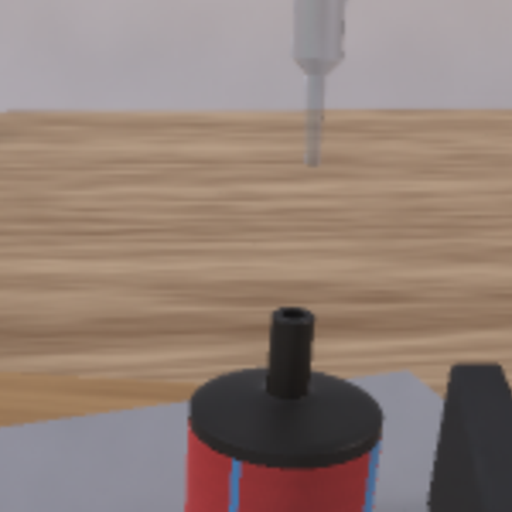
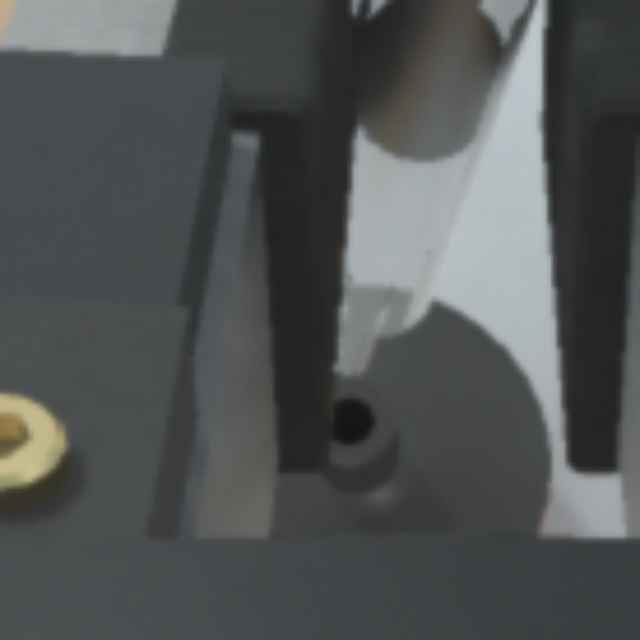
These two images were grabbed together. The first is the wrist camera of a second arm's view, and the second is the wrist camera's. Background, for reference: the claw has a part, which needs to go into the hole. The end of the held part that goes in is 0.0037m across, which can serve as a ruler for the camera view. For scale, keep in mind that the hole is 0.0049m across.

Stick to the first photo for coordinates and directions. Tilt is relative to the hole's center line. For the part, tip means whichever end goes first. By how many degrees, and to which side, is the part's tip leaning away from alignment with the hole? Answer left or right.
2 degrees, right
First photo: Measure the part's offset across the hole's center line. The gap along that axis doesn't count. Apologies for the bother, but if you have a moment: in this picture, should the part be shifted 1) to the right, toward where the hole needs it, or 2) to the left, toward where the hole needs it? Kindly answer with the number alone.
2
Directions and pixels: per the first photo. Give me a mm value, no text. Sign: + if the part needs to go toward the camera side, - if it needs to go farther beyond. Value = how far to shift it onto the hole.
1.0
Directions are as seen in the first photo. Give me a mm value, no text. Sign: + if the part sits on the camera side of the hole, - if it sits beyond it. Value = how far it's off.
-1.0
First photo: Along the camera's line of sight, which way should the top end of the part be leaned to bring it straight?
Toward the camera
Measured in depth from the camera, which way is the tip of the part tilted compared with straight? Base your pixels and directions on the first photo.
Toward the camera
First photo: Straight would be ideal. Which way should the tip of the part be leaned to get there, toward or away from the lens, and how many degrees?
Away from the lens, 9°
